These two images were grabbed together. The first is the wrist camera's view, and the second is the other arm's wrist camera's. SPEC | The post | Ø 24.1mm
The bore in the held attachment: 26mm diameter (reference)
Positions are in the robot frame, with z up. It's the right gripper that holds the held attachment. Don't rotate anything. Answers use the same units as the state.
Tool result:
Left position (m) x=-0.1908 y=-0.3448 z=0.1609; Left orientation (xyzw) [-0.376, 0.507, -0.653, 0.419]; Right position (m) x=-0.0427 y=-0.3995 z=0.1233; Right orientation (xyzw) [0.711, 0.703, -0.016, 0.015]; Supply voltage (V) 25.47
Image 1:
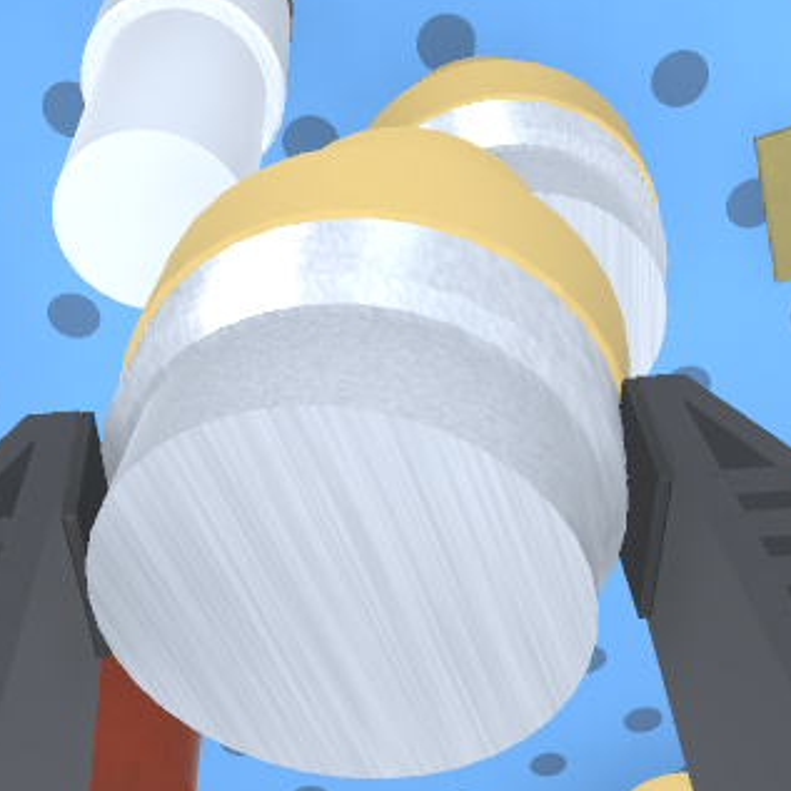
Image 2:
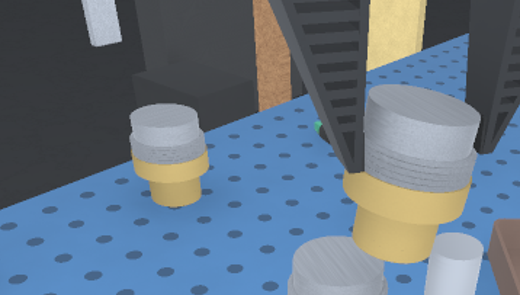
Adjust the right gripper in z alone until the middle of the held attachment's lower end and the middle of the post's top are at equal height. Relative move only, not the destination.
x=0.0000 y=0.0000 z=-0.0042
